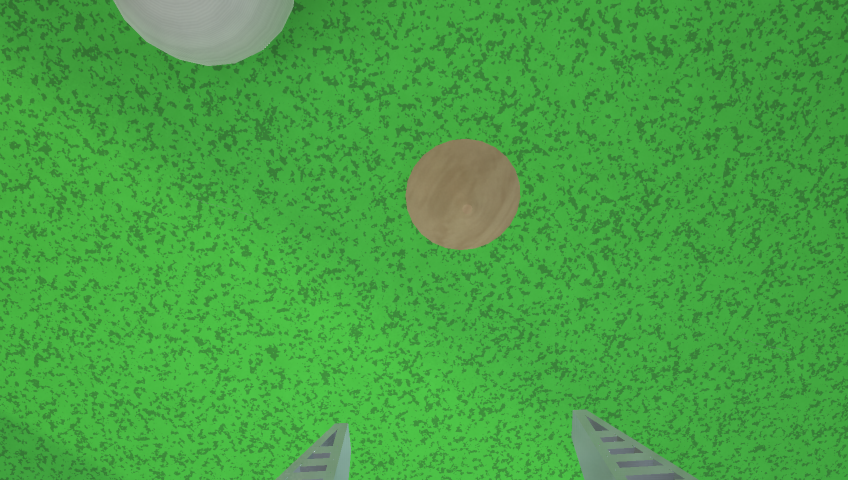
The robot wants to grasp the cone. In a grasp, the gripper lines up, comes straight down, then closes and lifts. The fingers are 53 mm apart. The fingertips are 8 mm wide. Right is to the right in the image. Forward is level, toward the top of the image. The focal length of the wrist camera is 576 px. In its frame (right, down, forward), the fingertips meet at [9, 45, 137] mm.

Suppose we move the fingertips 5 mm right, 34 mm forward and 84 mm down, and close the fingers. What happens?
It slips out of the fingers as they lift.

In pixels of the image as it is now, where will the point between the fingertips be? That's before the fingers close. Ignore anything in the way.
[456, 197]

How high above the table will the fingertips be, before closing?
12 mm
